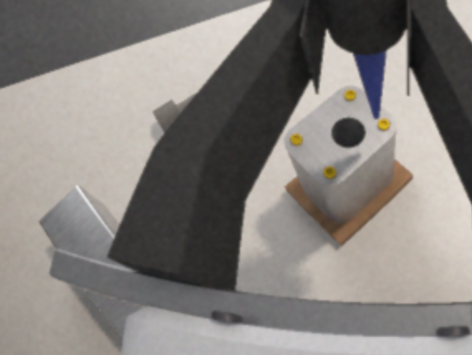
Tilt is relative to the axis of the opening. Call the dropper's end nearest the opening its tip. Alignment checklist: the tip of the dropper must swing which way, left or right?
left

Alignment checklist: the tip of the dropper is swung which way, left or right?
right

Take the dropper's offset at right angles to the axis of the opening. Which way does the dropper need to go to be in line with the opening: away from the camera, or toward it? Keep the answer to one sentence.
It needs to go away from the camera.

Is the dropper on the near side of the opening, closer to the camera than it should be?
Yes

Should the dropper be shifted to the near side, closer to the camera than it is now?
No

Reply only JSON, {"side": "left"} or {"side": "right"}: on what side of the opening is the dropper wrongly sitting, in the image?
{"side": "right"}
